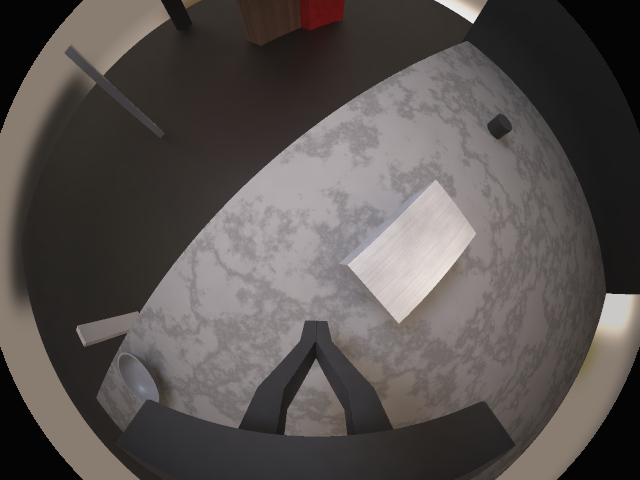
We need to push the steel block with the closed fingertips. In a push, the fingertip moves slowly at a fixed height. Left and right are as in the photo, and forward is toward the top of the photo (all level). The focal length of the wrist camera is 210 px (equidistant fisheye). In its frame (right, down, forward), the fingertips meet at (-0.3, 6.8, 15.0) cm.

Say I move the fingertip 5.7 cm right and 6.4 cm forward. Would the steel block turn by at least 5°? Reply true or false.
true

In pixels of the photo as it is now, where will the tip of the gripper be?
(389, 246)

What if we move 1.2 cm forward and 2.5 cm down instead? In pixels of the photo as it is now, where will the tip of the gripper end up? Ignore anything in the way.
(315, 308)

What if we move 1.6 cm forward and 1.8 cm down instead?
(316, 304)

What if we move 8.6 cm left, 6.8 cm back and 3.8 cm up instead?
(204, 412)

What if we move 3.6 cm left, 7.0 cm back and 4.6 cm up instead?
(264, 433)

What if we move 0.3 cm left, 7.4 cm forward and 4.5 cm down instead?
(313, 238)

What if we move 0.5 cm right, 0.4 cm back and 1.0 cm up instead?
(323, 338)

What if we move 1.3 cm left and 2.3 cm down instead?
(300, 321)
